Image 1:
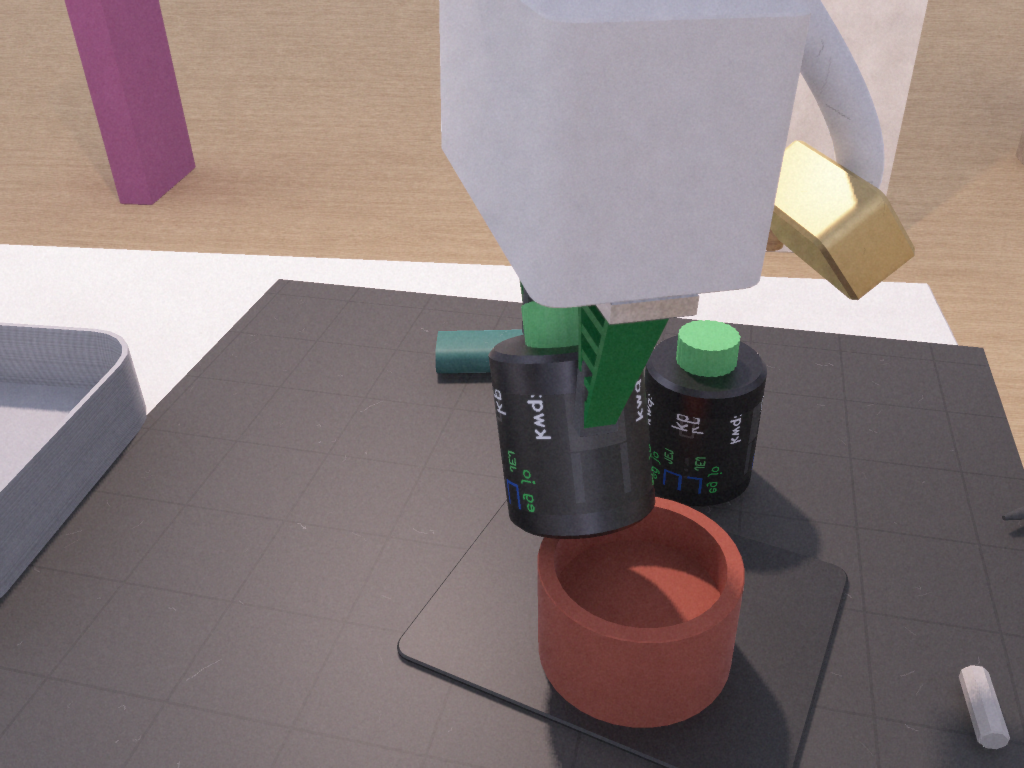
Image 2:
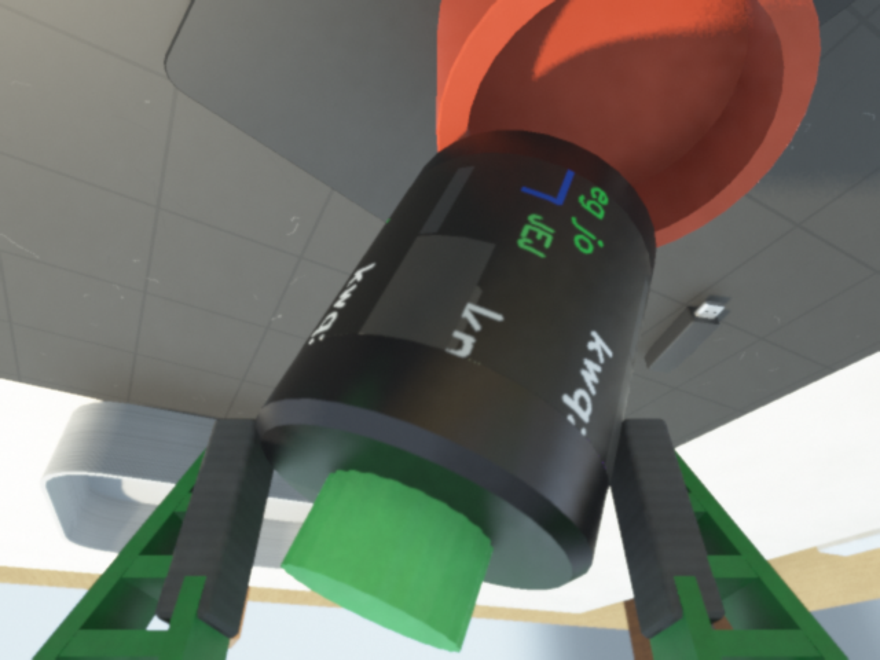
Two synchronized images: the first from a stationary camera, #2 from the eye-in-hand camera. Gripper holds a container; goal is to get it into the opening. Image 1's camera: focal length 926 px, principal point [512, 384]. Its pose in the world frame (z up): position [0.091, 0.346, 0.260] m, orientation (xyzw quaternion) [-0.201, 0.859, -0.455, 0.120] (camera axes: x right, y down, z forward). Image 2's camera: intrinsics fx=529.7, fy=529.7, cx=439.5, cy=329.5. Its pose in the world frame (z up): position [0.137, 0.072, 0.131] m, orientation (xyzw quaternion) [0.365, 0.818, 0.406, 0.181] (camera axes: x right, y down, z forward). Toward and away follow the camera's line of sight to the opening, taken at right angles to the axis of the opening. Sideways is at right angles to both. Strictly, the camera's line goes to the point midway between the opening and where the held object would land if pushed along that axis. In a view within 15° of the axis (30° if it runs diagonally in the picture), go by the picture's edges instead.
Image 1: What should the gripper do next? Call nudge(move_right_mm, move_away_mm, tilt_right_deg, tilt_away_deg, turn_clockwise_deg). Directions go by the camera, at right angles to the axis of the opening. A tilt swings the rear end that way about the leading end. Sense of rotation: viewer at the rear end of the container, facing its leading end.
nudge(19.5, -9.2, 8, -20, 0)
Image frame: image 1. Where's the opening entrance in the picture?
[639, 561]
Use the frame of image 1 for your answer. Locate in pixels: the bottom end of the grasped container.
[582, 512]
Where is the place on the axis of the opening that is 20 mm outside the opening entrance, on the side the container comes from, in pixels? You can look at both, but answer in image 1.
[643, 515]
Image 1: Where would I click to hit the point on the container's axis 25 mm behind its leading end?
[574, 439]
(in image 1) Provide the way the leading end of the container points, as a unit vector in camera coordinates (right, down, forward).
[0.12, 0.97, 0.22]
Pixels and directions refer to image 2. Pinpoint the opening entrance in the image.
[615, 137]
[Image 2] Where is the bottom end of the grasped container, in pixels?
[526, 238]
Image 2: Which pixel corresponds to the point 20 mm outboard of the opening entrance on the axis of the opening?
[640, 207]
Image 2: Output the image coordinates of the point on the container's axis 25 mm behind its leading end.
[485, 333]
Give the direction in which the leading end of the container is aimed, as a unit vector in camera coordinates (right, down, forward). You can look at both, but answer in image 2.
[0.37, -0.74, 0.56]
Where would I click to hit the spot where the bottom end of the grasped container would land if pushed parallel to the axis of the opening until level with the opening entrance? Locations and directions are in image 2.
[521, 200]
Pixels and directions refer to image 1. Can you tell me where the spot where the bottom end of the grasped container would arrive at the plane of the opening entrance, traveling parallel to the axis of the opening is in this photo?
[581, 537]
